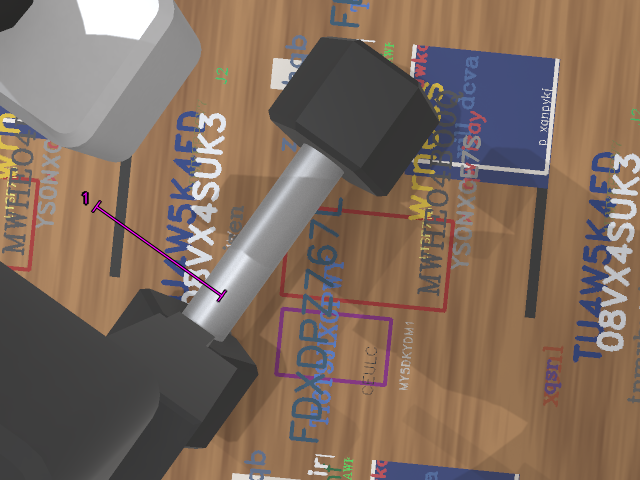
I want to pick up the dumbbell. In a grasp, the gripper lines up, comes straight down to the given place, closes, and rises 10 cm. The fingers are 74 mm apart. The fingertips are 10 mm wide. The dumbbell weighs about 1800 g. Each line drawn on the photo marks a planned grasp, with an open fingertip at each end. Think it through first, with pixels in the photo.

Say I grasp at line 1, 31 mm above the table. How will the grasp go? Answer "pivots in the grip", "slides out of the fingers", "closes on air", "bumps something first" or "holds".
Open fingertips: (96, 206) and (221, 295)
Way in: a finger hits the dumbbell at (225, 294).
Answer: bumps something first
